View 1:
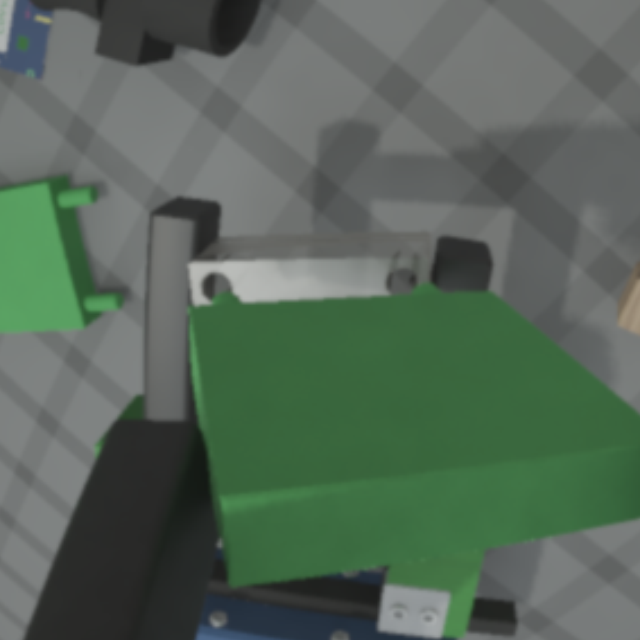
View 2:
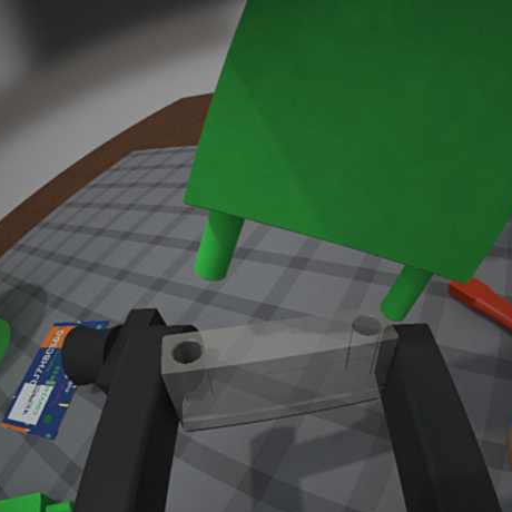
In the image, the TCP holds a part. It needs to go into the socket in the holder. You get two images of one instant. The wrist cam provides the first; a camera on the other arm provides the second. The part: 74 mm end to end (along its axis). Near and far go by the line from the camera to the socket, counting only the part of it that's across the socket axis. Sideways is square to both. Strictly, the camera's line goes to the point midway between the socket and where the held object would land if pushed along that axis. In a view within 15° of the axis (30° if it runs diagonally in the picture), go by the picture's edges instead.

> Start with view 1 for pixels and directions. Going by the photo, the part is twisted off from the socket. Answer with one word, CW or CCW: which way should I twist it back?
CCW

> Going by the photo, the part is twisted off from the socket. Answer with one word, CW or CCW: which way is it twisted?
CW

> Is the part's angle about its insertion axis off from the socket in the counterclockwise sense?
No.

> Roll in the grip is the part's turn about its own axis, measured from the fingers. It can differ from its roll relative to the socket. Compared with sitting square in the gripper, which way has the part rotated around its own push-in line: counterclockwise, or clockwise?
It has rotated clockwise, by 4 degrees.

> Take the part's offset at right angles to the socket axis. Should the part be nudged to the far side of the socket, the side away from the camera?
Yes

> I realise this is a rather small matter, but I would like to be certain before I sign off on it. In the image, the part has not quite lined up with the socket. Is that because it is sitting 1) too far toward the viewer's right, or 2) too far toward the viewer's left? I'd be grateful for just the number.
1

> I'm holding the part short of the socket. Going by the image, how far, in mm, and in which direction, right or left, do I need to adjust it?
5.2 mm, left

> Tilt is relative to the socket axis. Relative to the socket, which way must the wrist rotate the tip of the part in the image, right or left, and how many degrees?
Right, 19 degrees

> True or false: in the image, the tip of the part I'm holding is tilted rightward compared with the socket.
False

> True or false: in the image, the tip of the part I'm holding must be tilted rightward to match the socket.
True
